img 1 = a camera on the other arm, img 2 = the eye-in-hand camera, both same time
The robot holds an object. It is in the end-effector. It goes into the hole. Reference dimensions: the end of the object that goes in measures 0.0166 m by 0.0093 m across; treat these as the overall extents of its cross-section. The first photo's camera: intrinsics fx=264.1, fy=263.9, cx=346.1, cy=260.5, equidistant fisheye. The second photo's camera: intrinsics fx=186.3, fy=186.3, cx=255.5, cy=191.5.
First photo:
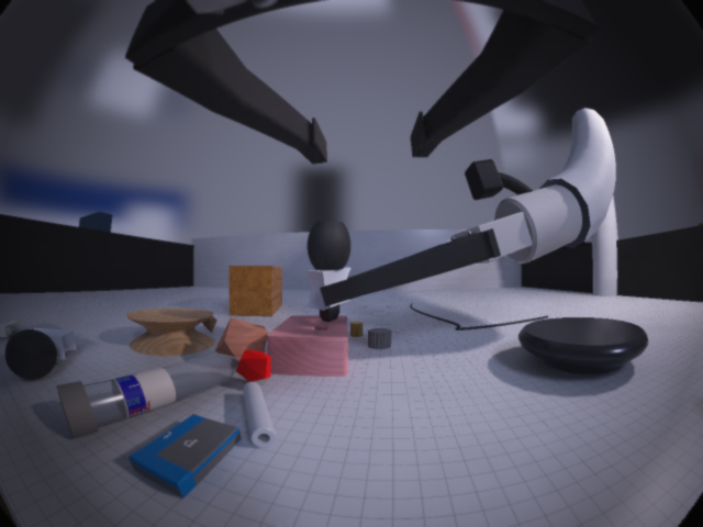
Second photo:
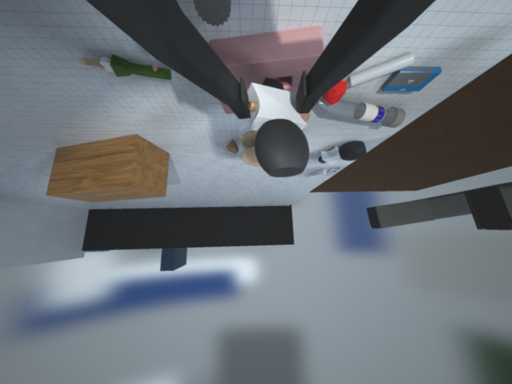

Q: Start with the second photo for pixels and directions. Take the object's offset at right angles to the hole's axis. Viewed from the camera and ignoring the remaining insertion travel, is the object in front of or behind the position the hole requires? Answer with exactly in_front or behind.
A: in_front
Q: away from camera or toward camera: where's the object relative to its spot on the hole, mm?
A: toward camera, 7.2 mm
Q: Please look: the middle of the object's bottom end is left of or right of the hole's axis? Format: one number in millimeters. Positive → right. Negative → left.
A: -9.3
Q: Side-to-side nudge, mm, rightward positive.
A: 9.3 mm
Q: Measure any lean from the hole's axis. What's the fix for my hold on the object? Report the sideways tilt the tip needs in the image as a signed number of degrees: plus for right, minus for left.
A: 5.9°
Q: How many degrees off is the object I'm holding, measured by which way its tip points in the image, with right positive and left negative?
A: -5.9°
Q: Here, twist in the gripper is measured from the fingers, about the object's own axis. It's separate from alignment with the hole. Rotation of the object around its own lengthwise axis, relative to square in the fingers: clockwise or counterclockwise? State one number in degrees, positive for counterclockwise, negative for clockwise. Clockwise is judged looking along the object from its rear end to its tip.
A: -29.1
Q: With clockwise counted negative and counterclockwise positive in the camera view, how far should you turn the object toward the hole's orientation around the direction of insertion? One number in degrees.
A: +29.1°
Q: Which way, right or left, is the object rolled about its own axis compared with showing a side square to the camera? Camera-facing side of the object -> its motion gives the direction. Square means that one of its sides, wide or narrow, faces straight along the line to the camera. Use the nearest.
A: right
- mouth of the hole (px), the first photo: (320, 327)
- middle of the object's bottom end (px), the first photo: (329, 319)
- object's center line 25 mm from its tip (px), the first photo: (329, 289)
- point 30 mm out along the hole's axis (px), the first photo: (320, 289)
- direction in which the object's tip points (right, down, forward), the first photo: [0.00, 1.00, 0.06]
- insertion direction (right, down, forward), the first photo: [0.01, 1.00, -0.05]
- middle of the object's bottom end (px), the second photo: (270, 82)
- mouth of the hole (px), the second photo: (281, 82)
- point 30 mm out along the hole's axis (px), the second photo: (283, 114)
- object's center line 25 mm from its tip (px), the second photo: (274, 108)
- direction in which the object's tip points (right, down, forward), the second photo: [-0.13, -0.96, 0.24]
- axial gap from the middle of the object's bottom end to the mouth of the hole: 4.5 mm
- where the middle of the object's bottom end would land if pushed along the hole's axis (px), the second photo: (270, 77)
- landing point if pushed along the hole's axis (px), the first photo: (329, 325)
